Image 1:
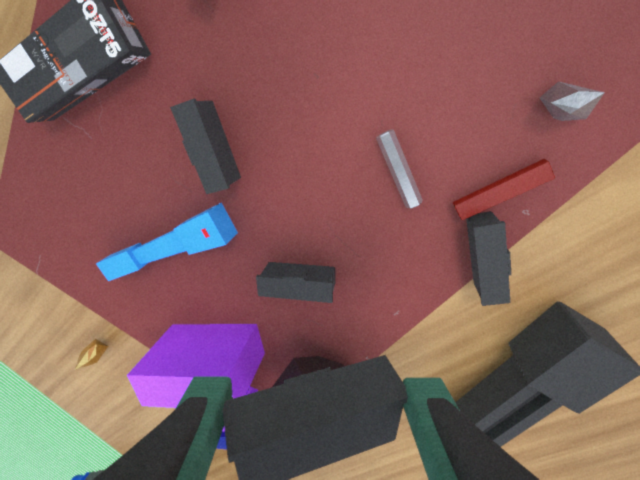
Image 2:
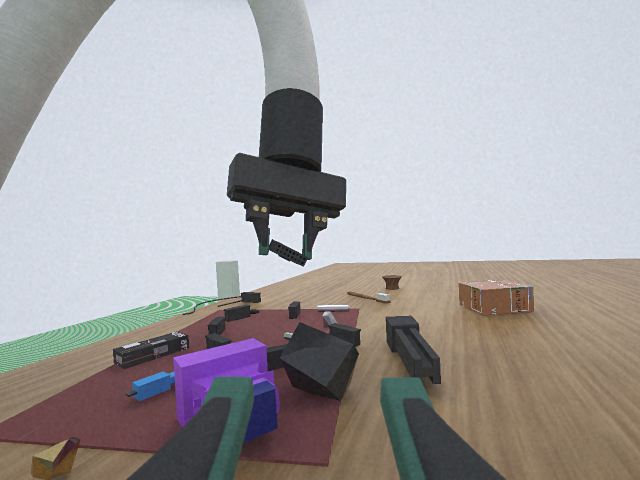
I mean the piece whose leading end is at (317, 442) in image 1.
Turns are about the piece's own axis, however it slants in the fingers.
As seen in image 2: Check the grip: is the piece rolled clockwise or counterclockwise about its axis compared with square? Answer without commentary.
clockwise

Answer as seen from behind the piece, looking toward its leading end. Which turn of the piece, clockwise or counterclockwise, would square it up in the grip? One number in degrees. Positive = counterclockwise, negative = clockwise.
-18.9

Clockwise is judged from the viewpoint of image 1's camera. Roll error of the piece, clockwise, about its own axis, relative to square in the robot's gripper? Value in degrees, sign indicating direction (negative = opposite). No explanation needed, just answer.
-18.9
